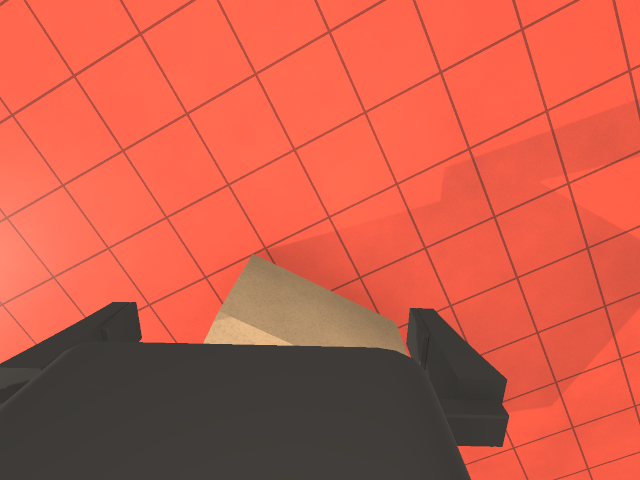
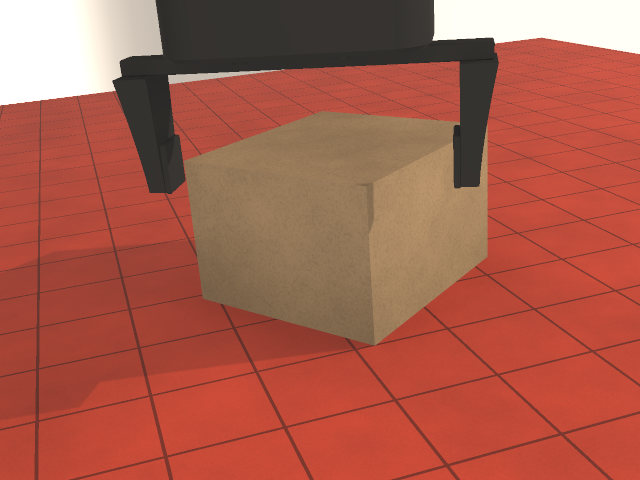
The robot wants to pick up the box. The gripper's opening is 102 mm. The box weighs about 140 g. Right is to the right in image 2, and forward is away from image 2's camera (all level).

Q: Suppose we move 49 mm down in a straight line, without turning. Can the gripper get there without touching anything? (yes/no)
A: no
